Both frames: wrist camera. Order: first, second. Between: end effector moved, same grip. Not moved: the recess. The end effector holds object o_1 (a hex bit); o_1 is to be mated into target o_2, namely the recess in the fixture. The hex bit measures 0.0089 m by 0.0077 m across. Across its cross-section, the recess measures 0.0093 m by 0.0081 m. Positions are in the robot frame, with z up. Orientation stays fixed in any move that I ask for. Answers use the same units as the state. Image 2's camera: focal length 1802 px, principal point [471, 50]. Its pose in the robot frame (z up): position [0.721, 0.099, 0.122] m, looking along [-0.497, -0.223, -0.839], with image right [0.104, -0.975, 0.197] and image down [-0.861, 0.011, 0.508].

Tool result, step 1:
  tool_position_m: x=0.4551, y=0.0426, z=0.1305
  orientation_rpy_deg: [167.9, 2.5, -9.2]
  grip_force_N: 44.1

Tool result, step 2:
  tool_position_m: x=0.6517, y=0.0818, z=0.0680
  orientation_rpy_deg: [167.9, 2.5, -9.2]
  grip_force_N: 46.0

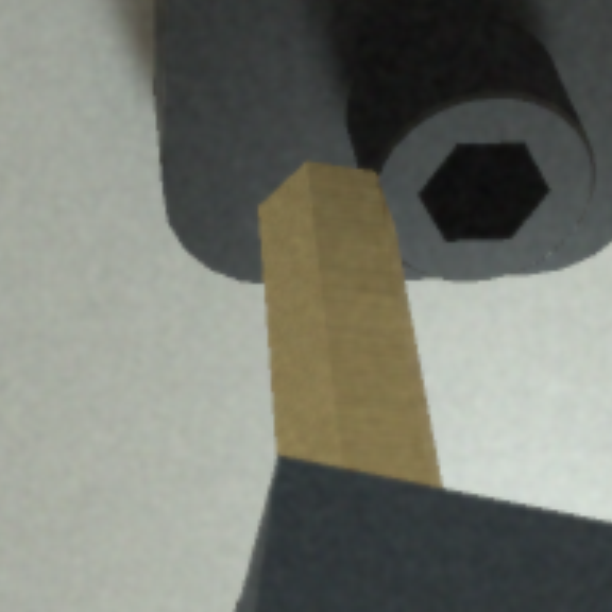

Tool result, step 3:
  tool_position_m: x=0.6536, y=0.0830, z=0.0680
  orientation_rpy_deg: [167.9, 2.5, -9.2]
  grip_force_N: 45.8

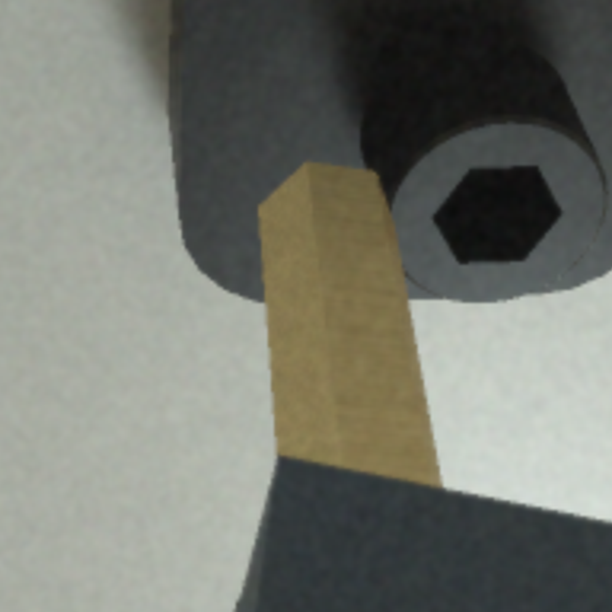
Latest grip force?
45.8 N
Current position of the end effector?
x=0.6536, y=0.0830, z=0.0680
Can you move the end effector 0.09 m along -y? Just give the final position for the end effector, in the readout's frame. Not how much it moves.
x=0.6536, y=-0.0070, z=0.0680
